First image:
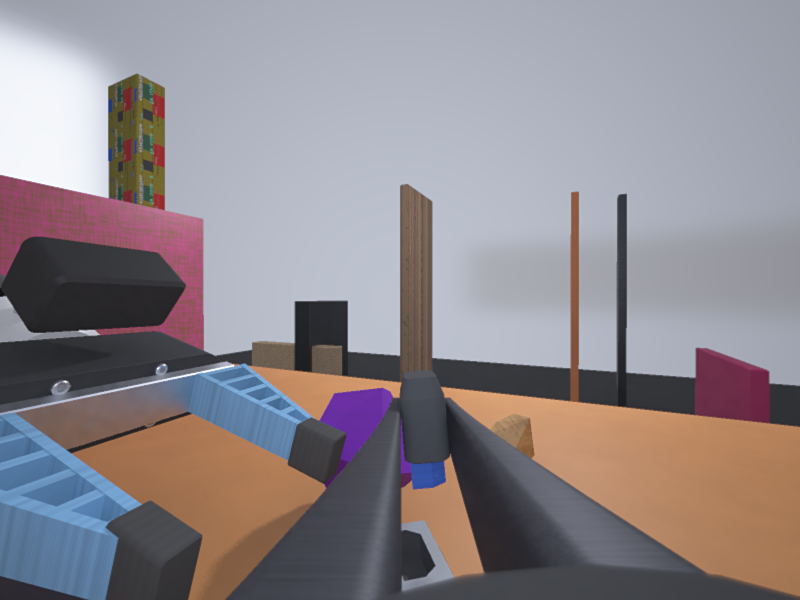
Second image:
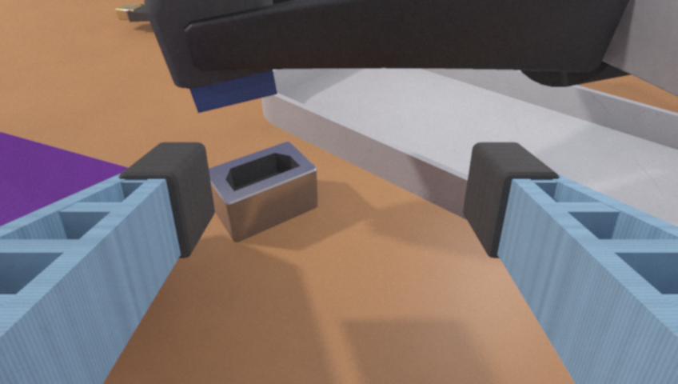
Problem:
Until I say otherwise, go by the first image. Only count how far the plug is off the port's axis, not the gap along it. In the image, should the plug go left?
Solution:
Yes
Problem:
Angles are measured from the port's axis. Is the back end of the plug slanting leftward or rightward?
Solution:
It slants leftward.
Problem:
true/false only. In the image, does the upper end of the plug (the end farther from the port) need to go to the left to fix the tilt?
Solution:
false
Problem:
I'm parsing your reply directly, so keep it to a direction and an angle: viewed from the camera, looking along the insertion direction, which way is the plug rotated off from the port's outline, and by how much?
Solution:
clockwise 14°
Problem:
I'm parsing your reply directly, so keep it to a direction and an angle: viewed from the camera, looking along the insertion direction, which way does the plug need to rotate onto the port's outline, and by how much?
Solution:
counterclockwise 14°
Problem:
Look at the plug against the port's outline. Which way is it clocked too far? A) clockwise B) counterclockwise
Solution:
A
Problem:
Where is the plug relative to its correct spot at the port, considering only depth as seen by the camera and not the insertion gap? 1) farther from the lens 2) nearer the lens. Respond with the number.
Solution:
1
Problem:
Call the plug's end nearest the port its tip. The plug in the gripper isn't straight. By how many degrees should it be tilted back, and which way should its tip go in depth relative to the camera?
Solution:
5°, tip away from the camera
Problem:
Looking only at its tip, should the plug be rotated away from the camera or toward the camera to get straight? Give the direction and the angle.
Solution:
Away from the camera, 5°
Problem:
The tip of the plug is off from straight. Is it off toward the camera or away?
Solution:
toward
